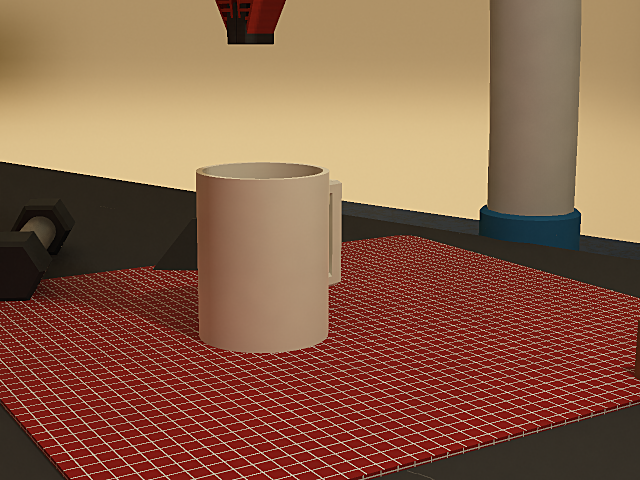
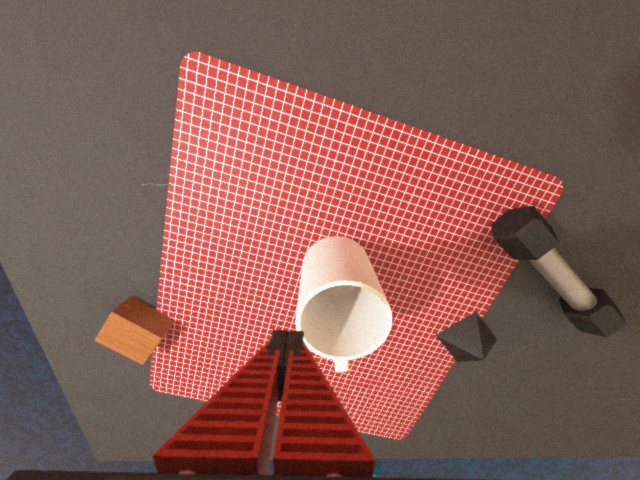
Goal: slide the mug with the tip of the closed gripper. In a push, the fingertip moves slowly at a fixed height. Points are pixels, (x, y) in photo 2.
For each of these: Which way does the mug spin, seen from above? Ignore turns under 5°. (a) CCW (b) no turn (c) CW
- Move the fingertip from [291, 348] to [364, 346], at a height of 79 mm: a
